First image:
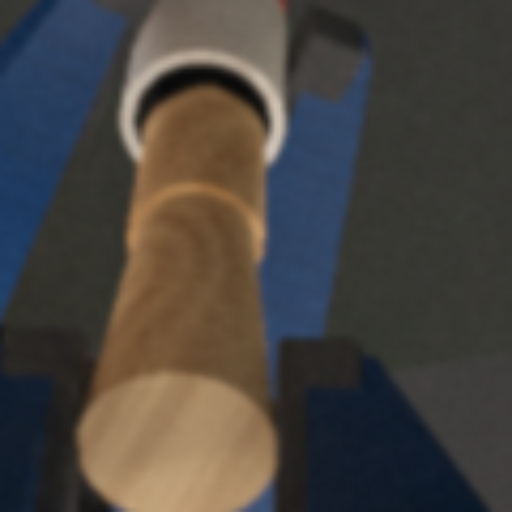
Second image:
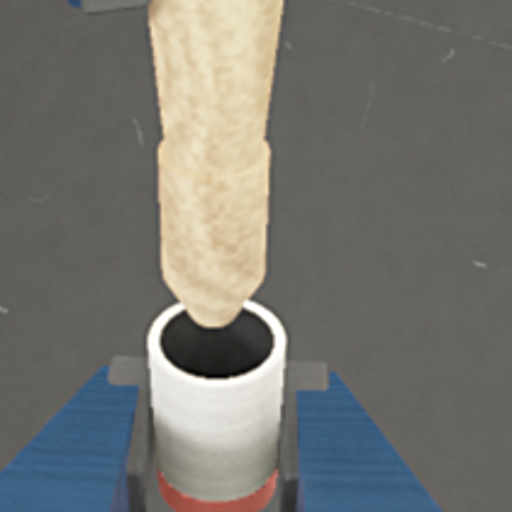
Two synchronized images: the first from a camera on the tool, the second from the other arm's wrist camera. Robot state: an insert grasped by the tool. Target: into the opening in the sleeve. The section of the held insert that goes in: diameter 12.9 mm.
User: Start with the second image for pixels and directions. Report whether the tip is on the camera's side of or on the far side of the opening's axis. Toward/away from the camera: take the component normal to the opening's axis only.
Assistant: far side

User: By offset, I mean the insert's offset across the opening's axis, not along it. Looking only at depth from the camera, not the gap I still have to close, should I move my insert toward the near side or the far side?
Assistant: Toward the near side.

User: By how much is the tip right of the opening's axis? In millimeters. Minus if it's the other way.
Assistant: -0.5
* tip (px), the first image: [207, 109]
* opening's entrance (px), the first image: [202, 122]
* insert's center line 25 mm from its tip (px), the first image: [195, 242]
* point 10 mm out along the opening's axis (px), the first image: [197, 171]
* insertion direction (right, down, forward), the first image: [0.03, -0.53, 0.84]
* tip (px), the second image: [213, 312]
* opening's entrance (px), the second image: [217, 339]
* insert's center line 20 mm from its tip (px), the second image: [213, 184]
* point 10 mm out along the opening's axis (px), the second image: [217, 279]
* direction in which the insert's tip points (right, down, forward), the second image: [-0.03, 0.78, 0.63]
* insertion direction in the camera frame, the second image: [-0.03, 0.78, 0.63]
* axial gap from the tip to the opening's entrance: 2.1 mm
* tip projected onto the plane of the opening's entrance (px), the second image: [213, 324]
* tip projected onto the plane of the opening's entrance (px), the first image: [208, 100]

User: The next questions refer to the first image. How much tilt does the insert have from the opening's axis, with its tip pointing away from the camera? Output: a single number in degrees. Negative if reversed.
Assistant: 0.0
